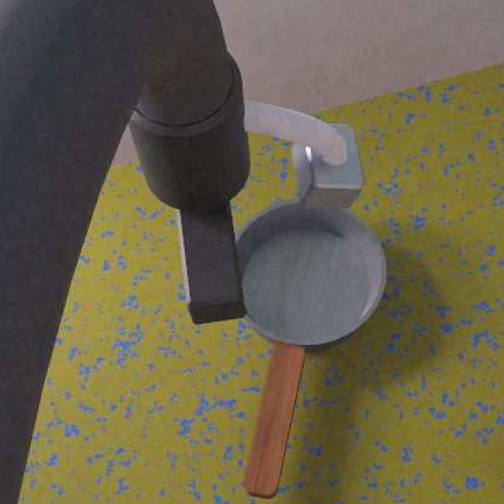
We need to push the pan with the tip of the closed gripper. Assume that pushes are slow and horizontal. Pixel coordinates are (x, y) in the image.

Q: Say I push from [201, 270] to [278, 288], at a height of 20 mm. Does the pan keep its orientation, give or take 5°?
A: Yes
